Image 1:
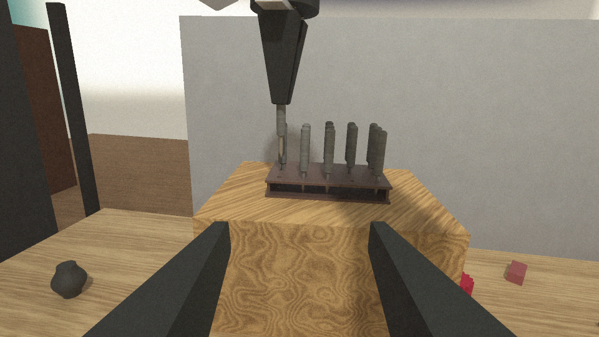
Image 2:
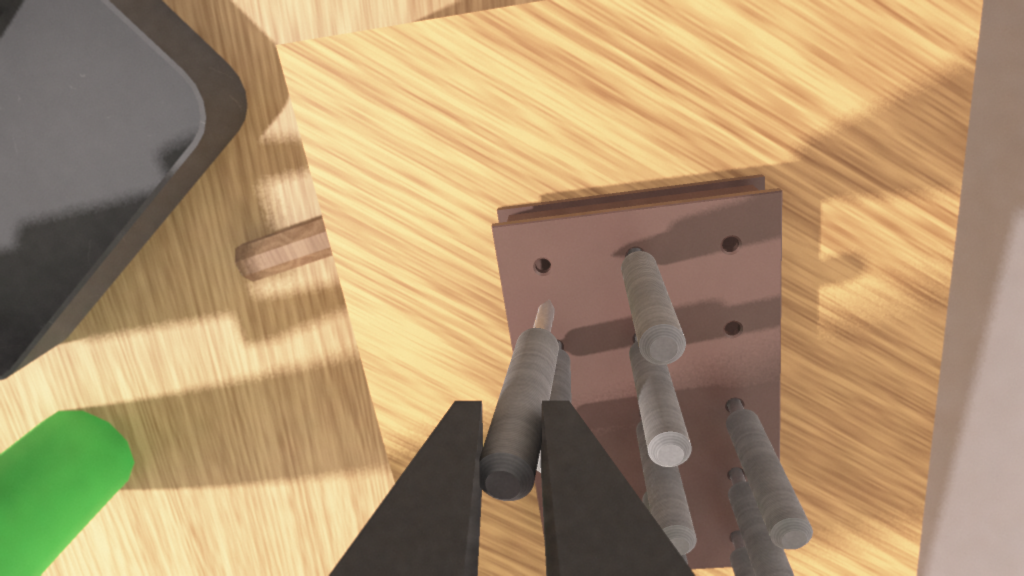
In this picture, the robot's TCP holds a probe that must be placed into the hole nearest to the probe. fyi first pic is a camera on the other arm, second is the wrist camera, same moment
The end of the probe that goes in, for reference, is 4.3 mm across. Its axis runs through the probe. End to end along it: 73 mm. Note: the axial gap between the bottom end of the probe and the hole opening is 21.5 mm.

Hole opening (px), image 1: (279, 176)
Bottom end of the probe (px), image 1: (281, 157)
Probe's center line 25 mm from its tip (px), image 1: (281, 135)
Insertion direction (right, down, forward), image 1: [-0.04, 0.96, 0.29]
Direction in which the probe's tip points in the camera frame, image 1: [-0.02, 0.93, 0.37]
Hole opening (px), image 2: (543, 266)
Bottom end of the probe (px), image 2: (549, 300)
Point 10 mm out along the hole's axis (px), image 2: (542, 279)
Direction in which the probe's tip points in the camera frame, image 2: [0.15, -0.38, 0.91]
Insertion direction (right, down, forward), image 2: [0.07, -0.39, 0.92]
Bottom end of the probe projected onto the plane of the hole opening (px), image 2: (550, 270)
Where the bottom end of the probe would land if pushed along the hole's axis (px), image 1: (280, 176)
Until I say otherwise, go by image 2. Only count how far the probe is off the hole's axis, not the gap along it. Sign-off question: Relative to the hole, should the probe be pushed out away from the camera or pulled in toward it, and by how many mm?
In toward the camera, 1.2 mm
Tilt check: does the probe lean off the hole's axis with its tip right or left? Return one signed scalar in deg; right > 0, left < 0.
5
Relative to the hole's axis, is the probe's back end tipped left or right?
Left
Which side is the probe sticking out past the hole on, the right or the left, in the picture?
right
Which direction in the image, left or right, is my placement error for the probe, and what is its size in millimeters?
Right, 2.2 mm
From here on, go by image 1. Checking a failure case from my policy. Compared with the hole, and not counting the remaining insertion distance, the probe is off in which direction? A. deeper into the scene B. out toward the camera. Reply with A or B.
A
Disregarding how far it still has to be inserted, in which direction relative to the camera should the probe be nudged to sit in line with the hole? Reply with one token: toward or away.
toward
